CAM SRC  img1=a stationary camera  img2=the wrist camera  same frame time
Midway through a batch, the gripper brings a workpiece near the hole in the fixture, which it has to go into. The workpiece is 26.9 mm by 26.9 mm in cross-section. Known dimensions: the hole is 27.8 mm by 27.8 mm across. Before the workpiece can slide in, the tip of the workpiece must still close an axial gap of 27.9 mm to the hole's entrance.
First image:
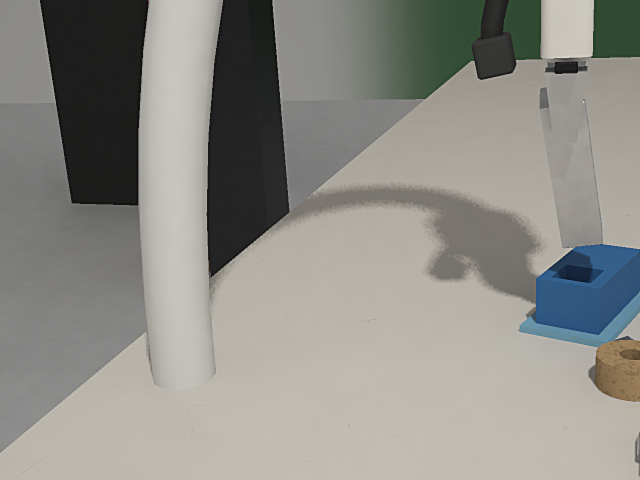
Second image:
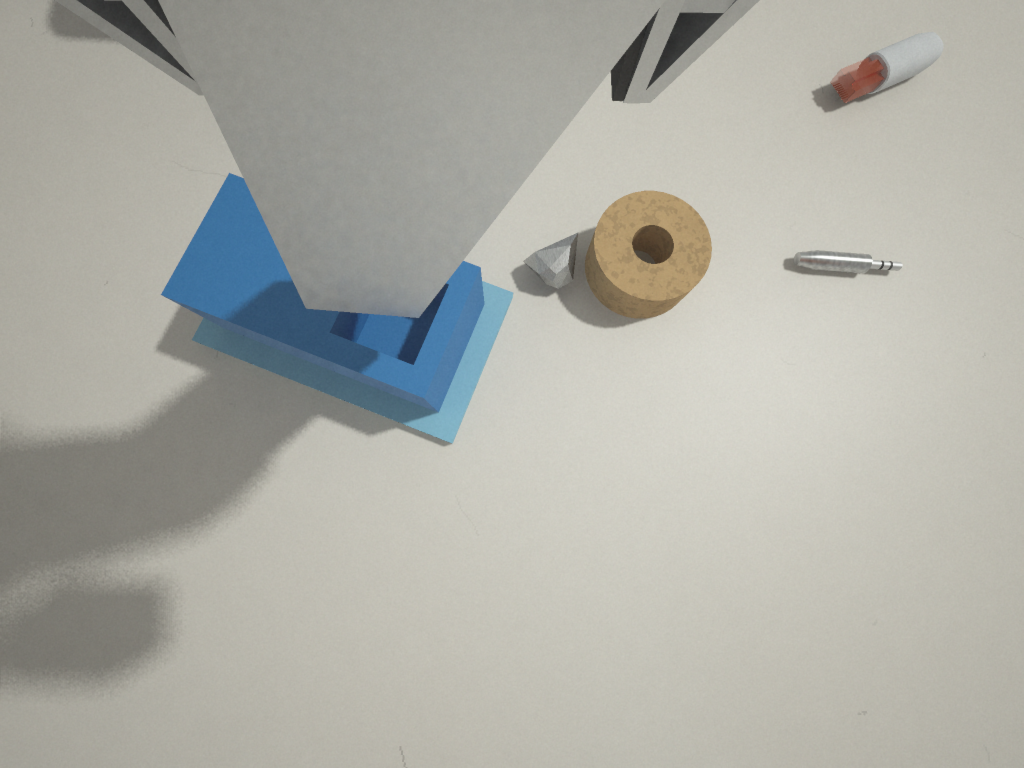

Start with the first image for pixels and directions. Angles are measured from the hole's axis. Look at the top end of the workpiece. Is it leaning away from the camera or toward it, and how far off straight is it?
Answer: Toward the camera, 18 degrees
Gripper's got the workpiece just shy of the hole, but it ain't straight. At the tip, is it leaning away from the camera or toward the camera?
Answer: Away
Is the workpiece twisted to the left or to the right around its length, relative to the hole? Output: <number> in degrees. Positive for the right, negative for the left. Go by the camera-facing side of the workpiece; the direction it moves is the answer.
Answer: 21
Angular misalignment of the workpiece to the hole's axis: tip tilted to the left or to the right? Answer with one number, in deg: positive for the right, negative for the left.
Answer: 8
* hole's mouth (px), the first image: (577, 273)
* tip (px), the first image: (582, 235)
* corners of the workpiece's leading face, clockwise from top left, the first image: (563, 227), (600, 223), (601, 244), (564, 248)
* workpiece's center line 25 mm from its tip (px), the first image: (577, 205)
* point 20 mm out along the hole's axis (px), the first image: (578, 246)
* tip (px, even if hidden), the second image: (366, 261)
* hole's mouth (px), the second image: (390, 308)
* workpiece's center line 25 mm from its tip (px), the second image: (369, 227)
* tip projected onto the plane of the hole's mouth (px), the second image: (391, 300)
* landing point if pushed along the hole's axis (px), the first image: (581, 273)
